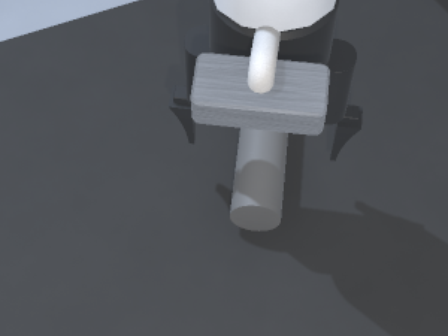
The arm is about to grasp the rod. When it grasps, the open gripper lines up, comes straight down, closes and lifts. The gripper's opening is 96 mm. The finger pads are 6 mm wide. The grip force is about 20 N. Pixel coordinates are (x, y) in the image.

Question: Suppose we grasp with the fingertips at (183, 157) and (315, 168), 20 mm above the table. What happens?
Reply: It's held firmly, and lifts cleanly.
